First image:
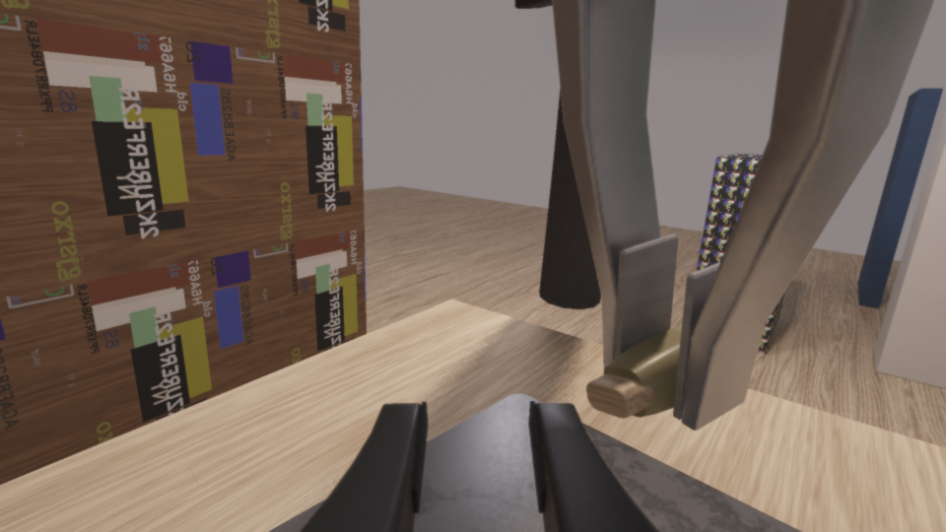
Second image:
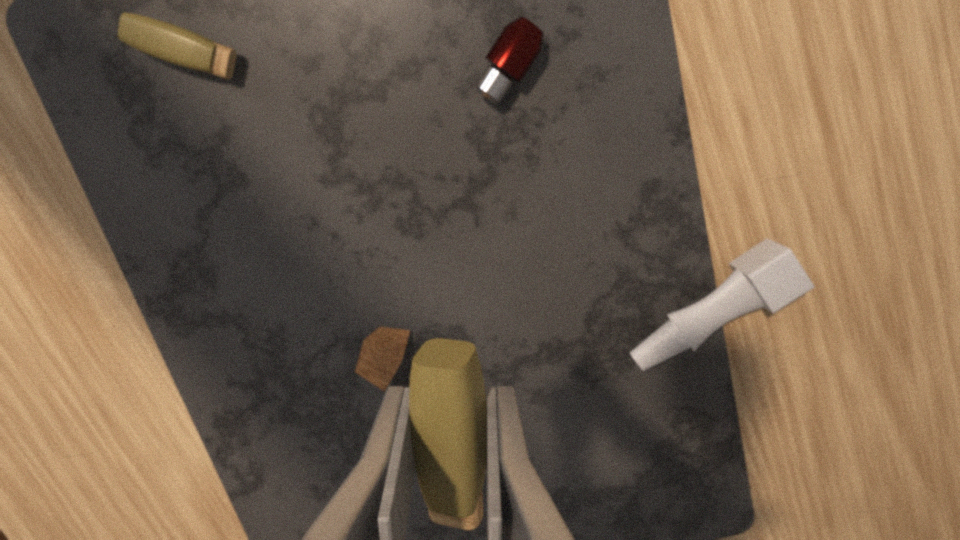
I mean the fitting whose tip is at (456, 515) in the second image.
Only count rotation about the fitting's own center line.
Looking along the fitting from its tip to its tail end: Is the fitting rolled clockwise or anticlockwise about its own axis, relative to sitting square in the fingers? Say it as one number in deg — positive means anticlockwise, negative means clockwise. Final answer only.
17
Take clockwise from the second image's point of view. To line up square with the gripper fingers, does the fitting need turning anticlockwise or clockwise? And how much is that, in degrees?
17° anticlockwise
